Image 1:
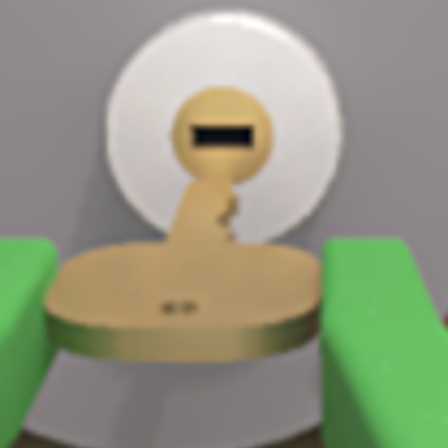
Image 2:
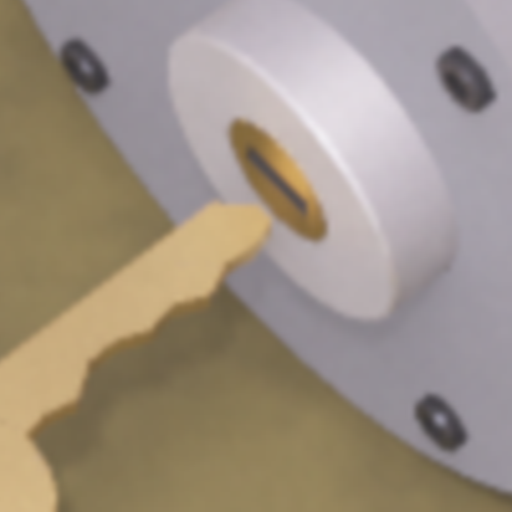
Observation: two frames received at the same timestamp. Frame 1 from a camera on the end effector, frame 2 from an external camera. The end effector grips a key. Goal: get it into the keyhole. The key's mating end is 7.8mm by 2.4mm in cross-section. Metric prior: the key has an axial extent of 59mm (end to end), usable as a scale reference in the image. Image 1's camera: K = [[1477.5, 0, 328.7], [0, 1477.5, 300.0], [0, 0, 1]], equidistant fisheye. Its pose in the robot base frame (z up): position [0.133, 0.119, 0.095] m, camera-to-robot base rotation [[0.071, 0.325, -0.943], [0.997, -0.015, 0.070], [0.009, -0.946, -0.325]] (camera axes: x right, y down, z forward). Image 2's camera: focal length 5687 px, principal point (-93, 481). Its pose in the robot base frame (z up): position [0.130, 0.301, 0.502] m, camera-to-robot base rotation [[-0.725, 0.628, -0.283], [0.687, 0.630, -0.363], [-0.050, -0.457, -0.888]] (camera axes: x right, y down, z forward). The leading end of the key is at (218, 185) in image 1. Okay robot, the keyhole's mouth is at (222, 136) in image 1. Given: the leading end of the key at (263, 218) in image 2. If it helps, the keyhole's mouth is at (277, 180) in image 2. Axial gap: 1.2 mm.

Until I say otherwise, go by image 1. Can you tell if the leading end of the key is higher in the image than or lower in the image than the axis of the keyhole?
Lower
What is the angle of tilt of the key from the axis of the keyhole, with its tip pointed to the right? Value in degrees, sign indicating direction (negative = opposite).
0
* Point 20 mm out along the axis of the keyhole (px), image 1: (210, 173)
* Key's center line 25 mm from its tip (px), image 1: (202, 239)
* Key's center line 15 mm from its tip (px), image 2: (139, 312)
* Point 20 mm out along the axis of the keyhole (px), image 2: (110, 306)
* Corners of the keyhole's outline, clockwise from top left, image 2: (247, 141), (308, 202), (308, 219), (247, 158)
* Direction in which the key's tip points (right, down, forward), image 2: [0.77, -0.58, 0.26]
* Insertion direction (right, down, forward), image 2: [0.77, -0.58, 0.26]
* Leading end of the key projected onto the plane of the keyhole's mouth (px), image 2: (273, 211)
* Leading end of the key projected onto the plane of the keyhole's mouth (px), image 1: (219, 183)
